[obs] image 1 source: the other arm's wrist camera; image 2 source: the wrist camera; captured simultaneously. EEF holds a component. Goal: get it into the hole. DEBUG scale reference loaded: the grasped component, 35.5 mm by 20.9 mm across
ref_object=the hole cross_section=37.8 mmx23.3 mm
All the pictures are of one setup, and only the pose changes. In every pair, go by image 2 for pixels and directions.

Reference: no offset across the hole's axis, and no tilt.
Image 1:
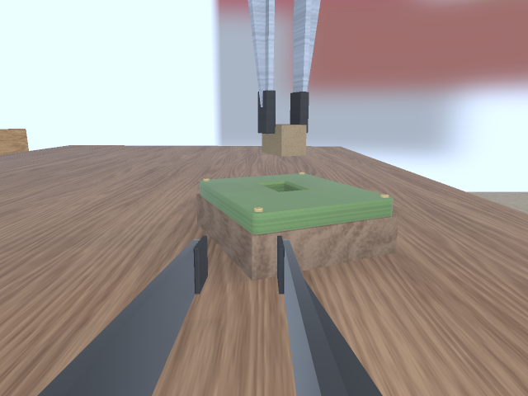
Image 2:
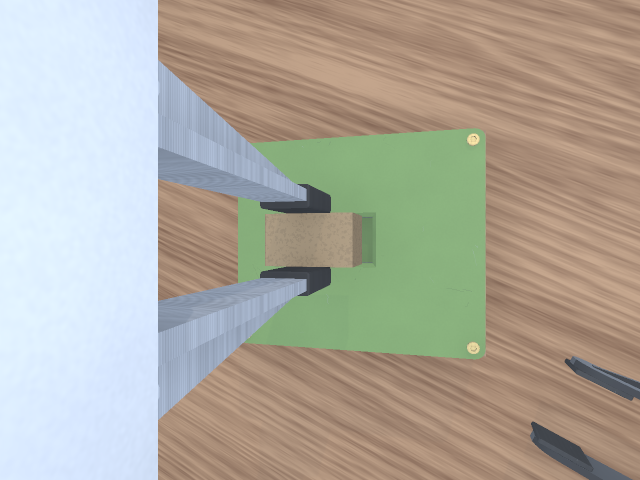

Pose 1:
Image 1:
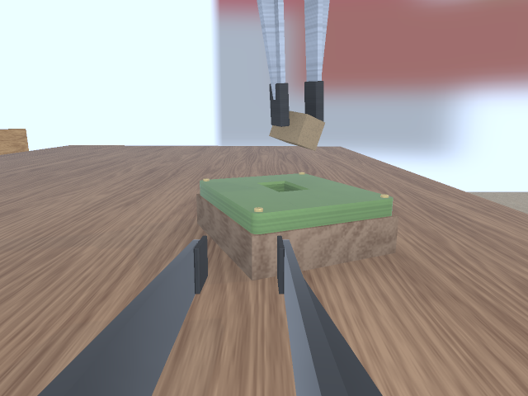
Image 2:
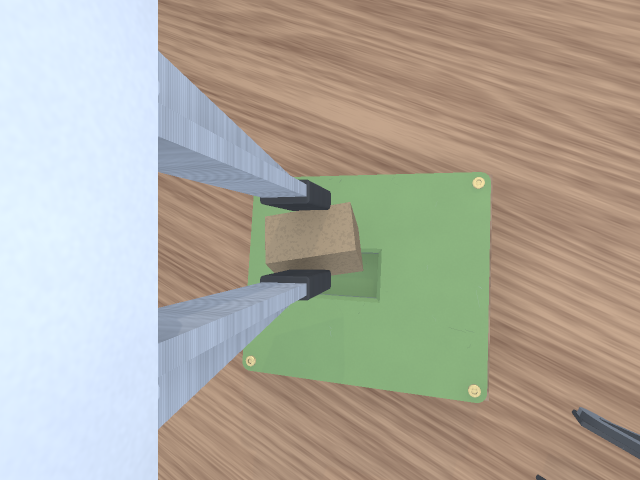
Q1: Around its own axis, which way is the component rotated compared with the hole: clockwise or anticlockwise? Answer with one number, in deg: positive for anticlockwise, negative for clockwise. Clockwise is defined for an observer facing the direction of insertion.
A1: 12
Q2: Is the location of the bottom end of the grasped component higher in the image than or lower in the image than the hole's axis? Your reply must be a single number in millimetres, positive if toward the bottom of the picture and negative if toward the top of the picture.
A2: -7.8
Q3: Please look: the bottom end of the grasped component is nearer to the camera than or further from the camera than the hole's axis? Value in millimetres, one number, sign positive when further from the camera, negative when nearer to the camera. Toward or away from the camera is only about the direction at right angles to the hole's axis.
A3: 0.9
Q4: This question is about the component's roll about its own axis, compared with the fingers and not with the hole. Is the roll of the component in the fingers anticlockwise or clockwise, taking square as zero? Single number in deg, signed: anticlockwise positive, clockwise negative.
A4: 10
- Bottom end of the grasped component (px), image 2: (321,254)
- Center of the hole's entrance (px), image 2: (340,273)

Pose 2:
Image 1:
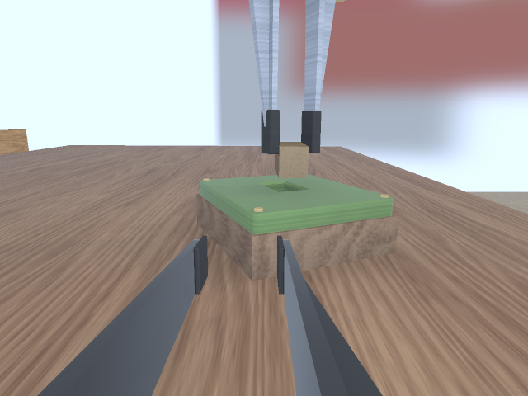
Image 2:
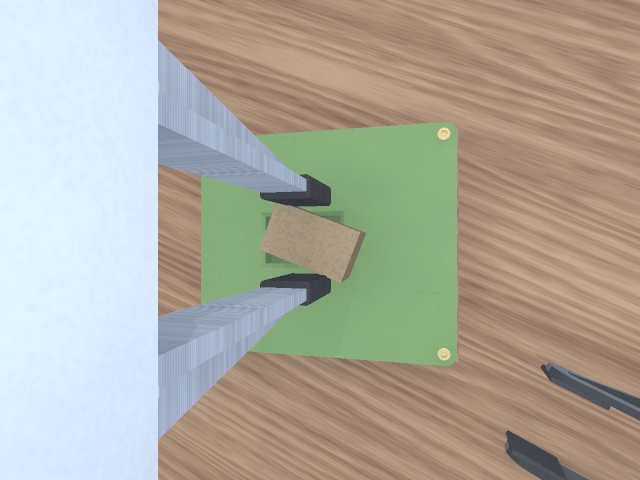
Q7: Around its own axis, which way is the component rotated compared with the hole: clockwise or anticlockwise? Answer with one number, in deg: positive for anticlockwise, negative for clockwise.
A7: -21
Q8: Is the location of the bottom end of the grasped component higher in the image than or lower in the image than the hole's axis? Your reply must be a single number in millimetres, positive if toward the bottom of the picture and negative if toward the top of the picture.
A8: 0.4
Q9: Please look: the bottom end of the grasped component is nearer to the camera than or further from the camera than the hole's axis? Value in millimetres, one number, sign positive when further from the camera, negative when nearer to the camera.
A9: -12.9
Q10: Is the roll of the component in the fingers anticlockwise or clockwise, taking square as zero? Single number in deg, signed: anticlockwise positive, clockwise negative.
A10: -21
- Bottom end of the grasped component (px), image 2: (320,240)
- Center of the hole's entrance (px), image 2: (300,240)

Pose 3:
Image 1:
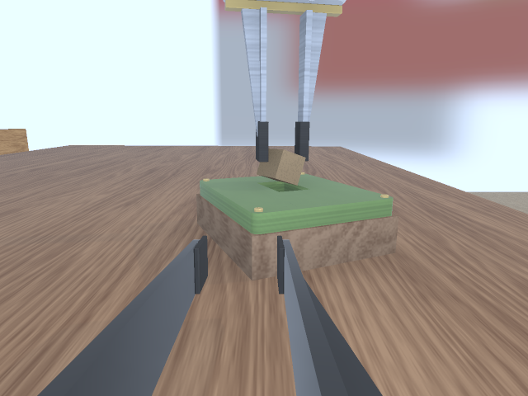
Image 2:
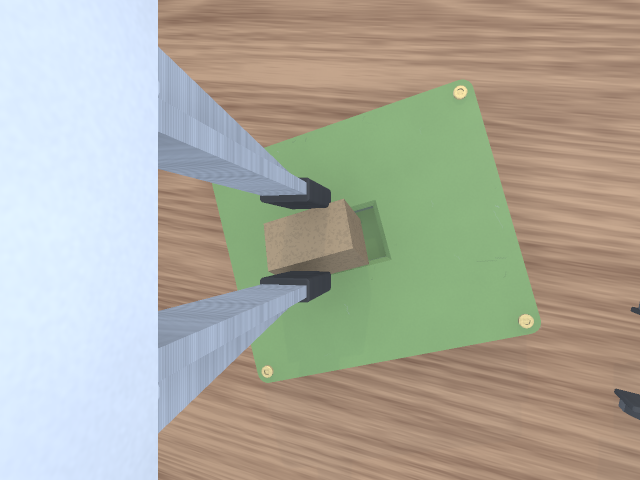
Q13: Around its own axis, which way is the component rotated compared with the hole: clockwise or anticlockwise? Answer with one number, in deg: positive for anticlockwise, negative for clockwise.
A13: 0
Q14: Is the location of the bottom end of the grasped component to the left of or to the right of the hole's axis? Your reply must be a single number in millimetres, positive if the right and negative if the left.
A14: -4.4
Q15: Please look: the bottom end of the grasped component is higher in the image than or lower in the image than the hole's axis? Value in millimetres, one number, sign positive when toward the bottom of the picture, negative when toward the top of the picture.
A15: 4.4
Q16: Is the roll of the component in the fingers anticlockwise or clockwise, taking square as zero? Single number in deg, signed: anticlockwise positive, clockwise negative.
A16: 16
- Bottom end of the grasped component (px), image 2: (326,251)
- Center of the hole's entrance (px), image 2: (338,241)
